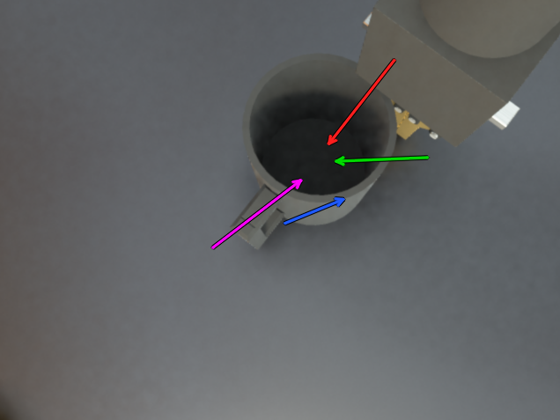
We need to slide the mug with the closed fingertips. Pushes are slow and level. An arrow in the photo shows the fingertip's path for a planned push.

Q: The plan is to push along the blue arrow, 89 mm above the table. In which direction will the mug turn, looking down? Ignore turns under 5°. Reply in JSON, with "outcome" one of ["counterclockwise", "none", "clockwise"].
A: {"outcome": "counterclockwise"}
